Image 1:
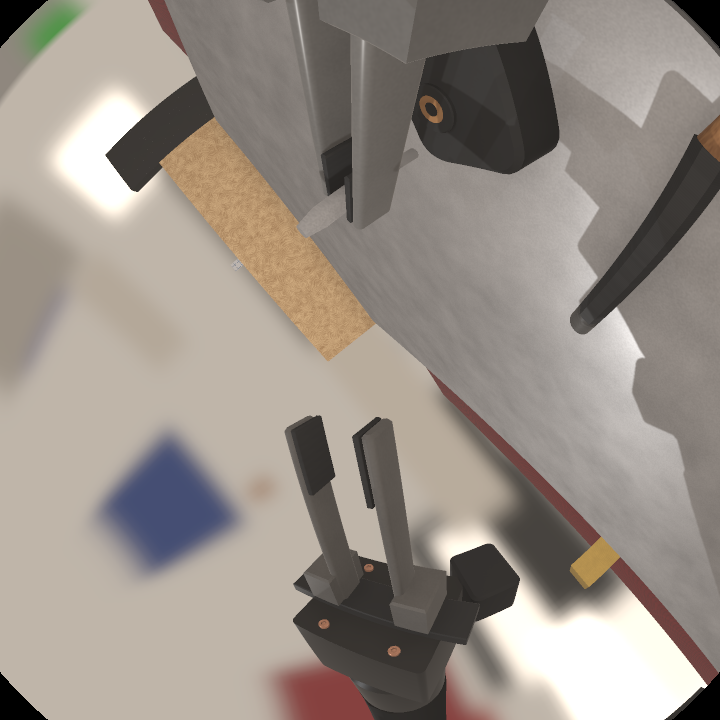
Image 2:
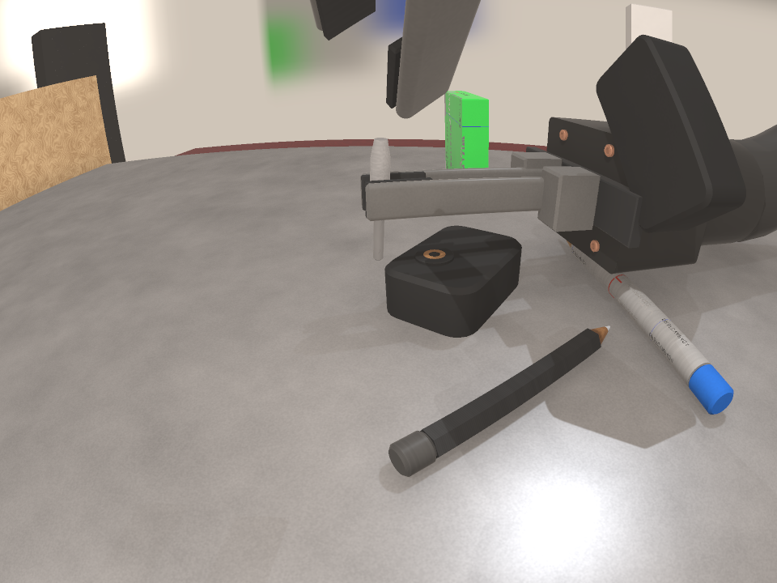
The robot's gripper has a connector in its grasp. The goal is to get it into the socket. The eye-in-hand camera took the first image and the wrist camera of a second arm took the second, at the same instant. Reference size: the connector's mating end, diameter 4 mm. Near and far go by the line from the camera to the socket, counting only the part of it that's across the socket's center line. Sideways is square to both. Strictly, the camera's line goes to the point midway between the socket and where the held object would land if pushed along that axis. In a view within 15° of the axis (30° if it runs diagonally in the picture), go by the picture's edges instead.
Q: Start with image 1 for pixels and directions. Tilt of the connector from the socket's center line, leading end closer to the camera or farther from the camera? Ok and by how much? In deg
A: farther, 5°
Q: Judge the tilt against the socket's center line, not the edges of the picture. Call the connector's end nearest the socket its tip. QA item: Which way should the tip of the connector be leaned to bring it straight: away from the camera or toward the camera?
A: The tip should be leaned 5° toward the camera.
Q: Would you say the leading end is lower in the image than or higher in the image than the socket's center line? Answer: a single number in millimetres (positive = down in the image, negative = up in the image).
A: 10.0
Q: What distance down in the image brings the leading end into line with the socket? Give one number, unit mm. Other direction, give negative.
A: -10.0
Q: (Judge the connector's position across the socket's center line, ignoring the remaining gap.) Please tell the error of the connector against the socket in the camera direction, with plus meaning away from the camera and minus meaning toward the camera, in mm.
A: +20.4 mm
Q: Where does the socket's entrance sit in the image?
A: (431, 109)
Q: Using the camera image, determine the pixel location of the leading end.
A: (415, 152)
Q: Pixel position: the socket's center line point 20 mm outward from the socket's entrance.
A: (374, 136)
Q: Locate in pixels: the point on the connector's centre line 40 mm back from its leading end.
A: (322, 215)
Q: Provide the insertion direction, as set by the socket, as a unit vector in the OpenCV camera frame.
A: [0.78, -0.62, -0.03]
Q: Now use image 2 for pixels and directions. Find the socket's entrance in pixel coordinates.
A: (434, 254)
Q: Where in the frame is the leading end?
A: (378, 258)
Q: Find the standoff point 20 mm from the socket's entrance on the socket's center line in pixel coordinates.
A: (434, 206)
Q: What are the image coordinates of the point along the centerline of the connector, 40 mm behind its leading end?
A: (380, 160)
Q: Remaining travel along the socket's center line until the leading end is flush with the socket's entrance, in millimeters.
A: 0.3 mm
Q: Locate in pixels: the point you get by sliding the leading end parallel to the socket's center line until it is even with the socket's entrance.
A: (378, 259)
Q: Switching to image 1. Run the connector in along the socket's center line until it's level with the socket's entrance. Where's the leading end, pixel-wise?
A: (415, 152)
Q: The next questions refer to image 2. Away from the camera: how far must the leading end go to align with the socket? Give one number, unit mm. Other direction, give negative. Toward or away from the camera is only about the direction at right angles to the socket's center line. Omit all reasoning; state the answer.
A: 3.2
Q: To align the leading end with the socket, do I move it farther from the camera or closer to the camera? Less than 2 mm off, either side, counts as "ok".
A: farther
